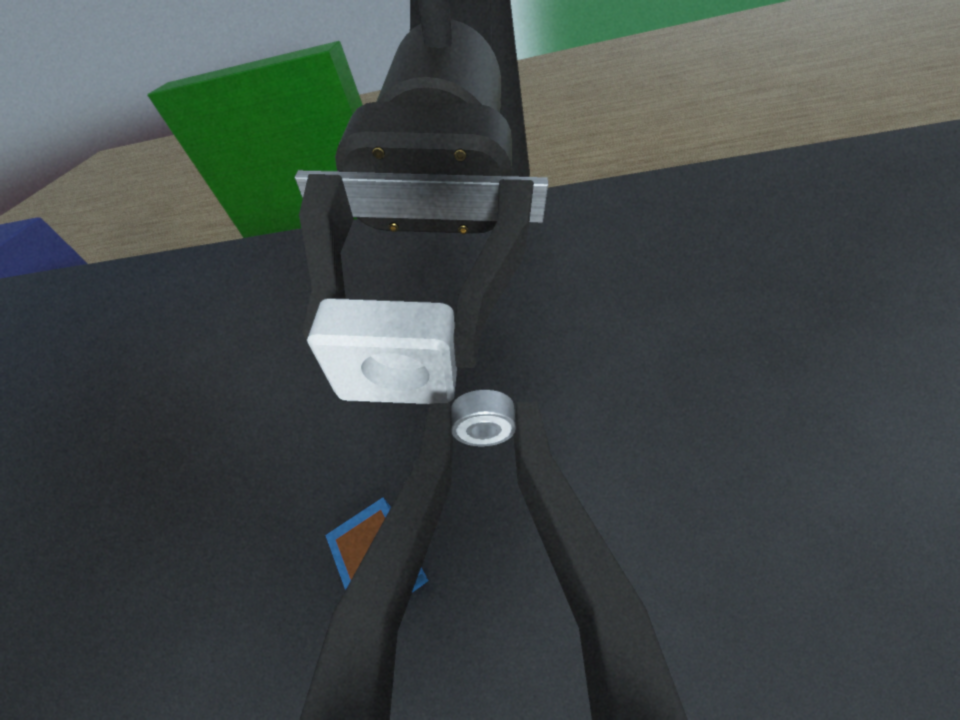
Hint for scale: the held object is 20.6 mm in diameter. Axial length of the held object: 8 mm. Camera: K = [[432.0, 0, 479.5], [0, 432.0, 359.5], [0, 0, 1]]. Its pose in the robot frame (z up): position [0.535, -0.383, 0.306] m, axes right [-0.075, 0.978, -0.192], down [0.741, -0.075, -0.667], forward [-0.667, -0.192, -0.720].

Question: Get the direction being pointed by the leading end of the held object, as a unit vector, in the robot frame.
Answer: [-0.99, -0.11, 0.06]

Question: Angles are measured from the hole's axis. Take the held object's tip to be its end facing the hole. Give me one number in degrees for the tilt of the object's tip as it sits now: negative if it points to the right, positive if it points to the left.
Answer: +5°

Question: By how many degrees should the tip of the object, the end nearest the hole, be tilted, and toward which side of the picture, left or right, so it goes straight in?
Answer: 5° to the right

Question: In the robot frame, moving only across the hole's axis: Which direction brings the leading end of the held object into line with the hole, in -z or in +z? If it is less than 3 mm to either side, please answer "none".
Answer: +z

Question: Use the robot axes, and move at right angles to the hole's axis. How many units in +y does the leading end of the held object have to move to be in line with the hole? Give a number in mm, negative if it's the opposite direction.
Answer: -25

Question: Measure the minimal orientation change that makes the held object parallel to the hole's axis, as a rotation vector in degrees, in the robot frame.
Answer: [-1, 4, -6]

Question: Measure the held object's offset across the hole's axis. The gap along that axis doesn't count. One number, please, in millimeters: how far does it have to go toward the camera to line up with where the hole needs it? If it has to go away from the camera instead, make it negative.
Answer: +8 mm

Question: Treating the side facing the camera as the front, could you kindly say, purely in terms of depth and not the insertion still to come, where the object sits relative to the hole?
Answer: Behind it

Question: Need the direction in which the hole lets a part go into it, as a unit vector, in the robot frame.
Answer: [-0.99, 0.00, 0.12]

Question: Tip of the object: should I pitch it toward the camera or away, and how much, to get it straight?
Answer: Toward, 6°

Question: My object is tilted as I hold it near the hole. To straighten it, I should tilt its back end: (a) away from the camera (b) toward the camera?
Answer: a
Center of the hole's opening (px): (395, 373)
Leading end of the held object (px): (482, 408)
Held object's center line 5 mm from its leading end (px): (483, 421)
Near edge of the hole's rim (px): (394, 353)
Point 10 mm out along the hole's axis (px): (390, 401)
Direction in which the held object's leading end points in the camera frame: [-0.05, -0.77, 0.64]
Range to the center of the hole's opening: 13.8 cm
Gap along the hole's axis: 4 mm
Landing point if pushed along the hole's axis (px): (483, 396)
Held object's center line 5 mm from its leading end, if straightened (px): (481, 422)
